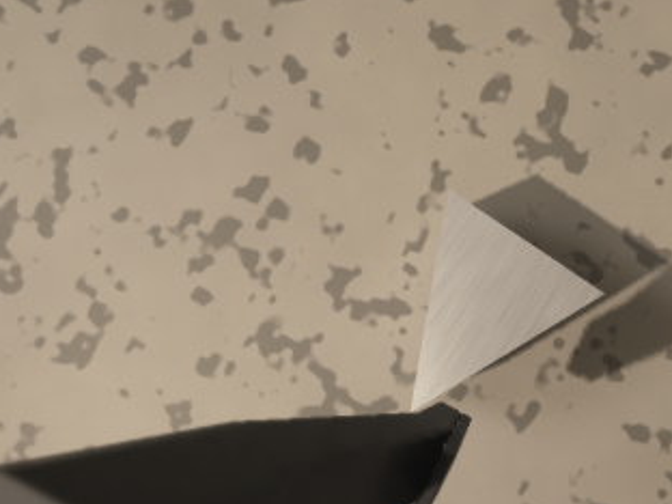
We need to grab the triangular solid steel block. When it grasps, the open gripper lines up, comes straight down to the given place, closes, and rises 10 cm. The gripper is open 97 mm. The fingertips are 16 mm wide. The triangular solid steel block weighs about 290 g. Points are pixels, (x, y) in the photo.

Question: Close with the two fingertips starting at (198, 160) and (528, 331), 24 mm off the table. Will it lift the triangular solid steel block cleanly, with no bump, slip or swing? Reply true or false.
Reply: false
